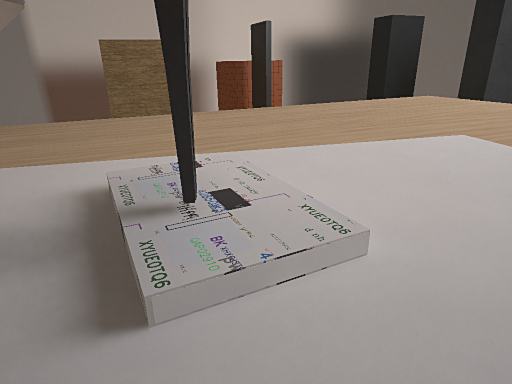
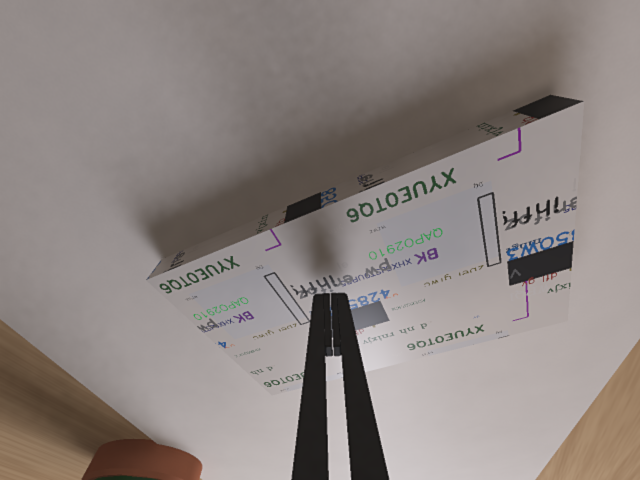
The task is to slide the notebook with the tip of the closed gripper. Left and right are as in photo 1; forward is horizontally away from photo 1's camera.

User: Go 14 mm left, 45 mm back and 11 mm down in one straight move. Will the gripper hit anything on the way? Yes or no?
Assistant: Yes
